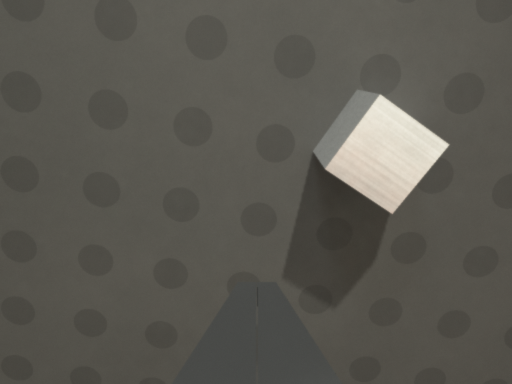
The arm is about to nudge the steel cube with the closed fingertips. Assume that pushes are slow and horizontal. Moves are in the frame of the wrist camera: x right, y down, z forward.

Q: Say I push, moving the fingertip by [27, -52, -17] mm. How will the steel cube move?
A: It slides, and turns clockwise by about 55° (seen from above).

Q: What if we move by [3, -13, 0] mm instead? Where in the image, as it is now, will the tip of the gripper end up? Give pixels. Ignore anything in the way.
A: [267, 250]
